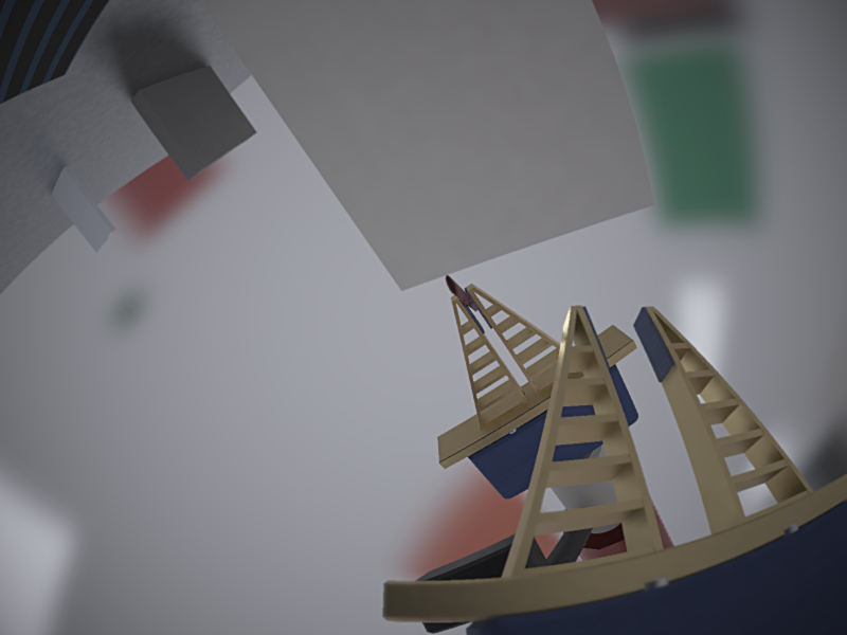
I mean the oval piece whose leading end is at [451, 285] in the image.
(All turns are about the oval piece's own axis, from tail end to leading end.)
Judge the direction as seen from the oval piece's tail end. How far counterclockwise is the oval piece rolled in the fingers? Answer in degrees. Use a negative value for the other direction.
7
